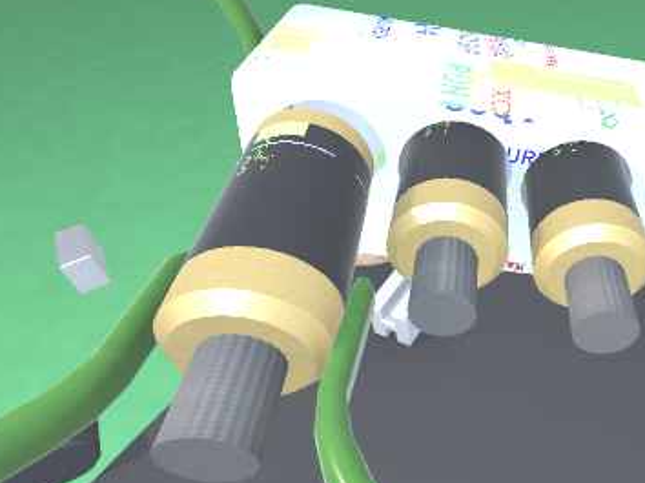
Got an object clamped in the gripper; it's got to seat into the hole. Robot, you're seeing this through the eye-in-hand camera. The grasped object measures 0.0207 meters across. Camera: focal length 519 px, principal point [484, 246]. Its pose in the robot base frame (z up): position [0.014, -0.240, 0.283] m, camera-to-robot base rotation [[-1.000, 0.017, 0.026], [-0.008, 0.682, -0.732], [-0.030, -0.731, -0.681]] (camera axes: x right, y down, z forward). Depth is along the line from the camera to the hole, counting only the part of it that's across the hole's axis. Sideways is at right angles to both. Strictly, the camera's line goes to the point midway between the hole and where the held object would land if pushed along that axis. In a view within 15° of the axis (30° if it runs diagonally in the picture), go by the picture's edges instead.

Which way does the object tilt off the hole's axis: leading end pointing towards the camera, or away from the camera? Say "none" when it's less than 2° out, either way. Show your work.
Leading end at [316, 155]
50 mm back along its center line: [222, 417]
If it were straight, that would be at [197, 409]
The difference has a component of 1.7 px away from the camera
At about 4.7 px/mm, that's 1.7 / 4.7 = 0.4 mm
Its rear end leans asin(0.4 / 50) = 0° that way
Answer: none
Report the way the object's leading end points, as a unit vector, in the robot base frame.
[0.04, -1.00, 0.01]
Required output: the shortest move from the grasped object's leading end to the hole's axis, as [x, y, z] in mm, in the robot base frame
[1.5, 0.1, -5.6]
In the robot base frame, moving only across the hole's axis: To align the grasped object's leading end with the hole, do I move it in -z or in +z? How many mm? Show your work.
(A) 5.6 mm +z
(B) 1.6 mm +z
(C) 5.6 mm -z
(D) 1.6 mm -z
Move right ≈ 1.8 mm, along [-0.84, 0.01, -0.54]
Move away from the camera ≈ 5.5 mm, along [0.54, 0.02, -0.84]
z: 1.8 × -0.54 + 5.5 × -0.84 = -5.6 mm
Answer: C
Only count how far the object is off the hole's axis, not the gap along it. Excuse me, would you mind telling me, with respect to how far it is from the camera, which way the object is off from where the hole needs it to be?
Too near the camera
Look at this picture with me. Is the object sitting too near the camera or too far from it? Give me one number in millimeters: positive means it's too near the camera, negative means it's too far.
+5.5 mm
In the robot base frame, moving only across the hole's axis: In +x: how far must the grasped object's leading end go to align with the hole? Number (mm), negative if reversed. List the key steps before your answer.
Move right ≈ 1.8 mm, along [-0.84, 0.01, -0.54]
Move away from the camera ≈ 5.5 mm, along [0.54, 0.02, -0.84]
x: 1.8 × -0.84 + 5.5 × 0.54 = 1.5 mm
Answer: +1.5
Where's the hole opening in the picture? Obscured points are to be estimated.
[327, 153]
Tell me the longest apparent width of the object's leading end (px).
100
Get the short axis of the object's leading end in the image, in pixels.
75
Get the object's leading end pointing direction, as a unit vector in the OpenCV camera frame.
[-0.03, -0.69, 0.72]
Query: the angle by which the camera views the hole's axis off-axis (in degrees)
36
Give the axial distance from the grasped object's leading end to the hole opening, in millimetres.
9.5
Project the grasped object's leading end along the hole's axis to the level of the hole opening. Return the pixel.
[328, 128]
